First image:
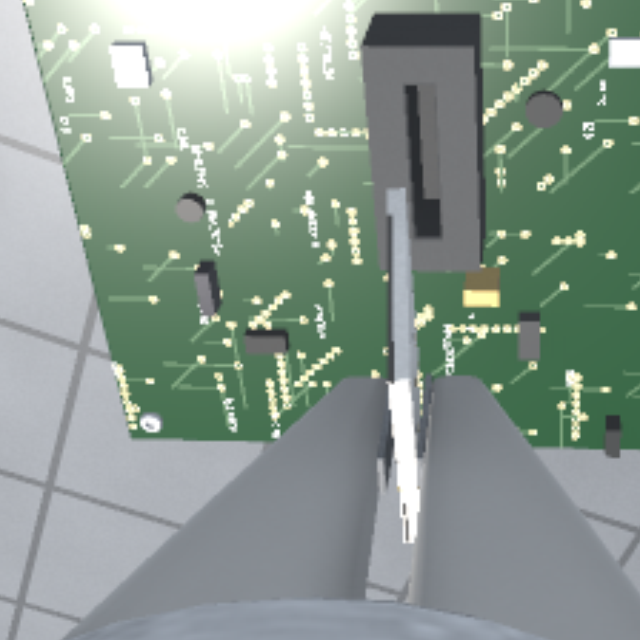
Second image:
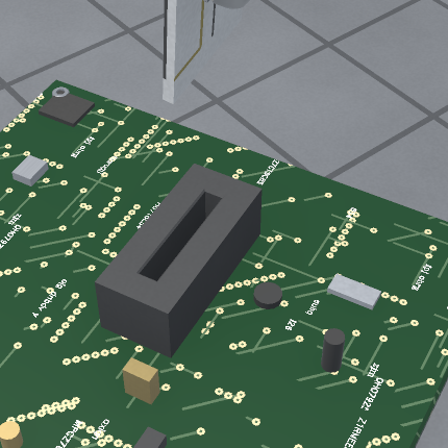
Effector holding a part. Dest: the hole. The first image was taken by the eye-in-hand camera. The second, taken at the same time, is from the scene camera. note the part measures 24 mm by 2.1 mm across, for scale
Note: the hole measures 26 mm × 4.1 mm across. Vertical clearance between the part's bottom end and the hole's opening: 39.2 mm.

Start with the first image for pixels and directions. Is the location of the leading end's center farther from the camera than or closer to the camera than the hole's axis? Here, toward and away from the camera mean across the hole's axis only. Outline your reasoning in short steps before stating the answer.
The first image: leading end at (403, 269), hole at (424, 165)
The second image: leading end at (203, 58), hole at (182, 233)
Let g be the gap along the axis, d the offset away from the first image's camera, and s the offset to the right in the first image
s ≈ 0.4 mm
In the first image it looks 12.8 mm out along the axis: 0.47 g + 0.88 d = 12.8
In the second image it looks 30.2 mm out along the axis: 0.69 g - 0.5 d - 0.53 s = 30.2
Solving: g = 39.4 mm, d = -6.5 mm
Answer: Closer

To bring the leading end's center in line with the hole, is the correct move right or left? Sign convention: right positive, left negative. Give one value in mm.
-0.4

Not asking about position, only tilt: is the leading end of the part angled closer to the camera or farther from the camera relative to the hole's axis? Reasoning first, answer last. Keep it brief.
If it were straight, the part would be seen about 33° from end-on
It's seen about 38° from end-on
Its tail end leans 38 - 33 = 5° farther from the camera, so its leading end points closer to the camera
Answer: Closer

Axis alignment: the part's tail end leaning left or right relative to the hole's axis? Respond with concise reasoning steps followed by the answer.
Leading end at (403, 269)
30 mm back along its center line: (407, 453)
If it were straight, that would be at (365, 430)
The difference has a component of 45.5 px right
At about 10.01 px/mm, that's 45.5 / 10.01 = 4.5 mm
Its tail end leans asin(4.5 / 30) = 9° that way, so its leading end points left
Answer: Right

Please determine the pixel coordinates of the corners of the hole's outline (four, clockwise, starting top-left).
(405, 86), (433, 86), (441, 238), (415, 238)

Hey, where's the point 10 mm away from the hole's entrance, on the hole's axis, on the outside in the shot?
(416, 197)

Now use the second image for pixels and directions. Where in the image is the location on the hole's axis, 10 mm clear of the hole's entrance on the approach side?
(180, 197)

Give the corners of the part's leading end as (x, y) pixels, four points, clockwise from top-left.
(231, 15), (241, 20), (173, 105), (162, 100)

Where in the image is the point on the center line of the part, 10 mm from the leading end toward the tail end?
(206, 16)

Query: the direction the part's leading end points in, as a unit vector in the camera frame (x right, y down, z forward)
[-0.08, 0.55, 0.83]

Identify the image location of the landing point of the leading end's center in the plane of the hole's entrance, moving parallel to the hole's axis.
(206, 217)

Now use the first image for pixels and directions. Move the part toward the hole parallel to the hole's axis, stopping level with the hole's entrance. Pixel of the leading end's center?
(435, 128)
